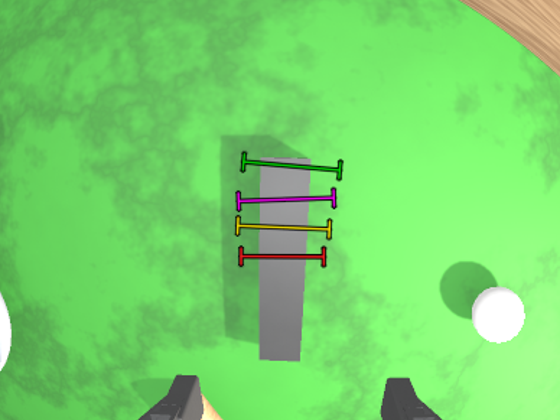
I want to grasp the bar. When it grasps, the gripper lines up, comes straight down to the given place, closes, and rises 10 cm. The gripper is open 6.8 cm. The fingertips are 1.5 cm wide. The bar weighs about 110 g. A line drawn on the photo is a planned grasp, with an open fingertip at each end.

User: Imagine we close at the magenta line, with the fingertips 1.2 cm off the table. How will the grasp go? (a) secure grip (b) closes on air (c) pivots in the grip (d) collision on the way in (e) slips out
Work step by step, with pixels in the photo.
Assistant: Open fingertips: (238, 201) and (333, 197)
Way in: clear.
The fingers overlap it by 1.2 cm from their tips.
Width at the pads: 3.4 cm
Once gripped, the pads press on it about 5° from head-on.
Weight: about 110 g
Center of mass: (282, 263), 4.9 cm horizontally from the middle of where it's gripped
The pads can hold that.
Answer: a
